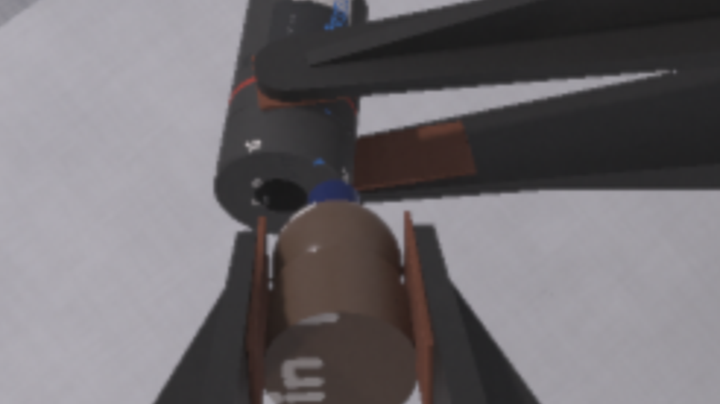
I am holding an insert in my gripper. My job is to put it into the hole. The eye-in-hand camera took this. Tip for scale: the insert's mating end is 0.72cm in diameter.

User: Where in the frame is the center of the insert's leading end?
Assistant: [334, 200]

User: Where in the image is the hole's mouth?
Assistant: [281, 196]

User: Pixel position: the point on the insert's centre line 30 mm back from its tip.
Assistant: [339, 347]

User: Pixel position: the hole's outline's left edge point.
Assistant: [254, 192]

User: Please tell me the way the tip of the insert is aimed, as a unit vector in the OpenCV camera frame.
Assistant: [-0.02, -0.60, 0.80]

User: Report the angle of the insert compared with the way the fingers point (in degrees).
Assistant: 12°

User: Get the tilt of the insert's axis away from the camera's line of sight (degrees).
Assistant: 35°

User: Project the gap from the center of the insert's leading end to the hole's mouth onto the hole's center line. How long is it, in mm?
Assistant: 12.1 mm

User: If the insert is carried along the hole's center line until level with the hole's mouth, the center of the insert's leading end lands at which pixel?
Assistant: [341, 134]

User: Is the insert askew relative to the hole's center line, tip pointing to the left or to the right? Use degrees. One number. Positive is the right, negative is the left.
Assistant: -5

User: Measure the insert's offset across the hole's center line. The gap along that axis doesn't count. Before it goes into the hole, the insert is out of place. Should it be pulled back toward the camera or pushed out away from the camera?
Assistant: Pushed out

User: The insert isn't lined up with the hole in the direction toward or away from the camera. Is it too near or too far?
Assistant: Too near

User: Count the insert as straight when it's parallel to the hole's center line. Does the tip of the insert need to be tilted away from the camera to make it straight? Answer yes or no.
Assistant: no

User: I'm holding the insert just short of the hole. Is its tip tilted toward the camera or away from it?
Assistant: Away from the camera.
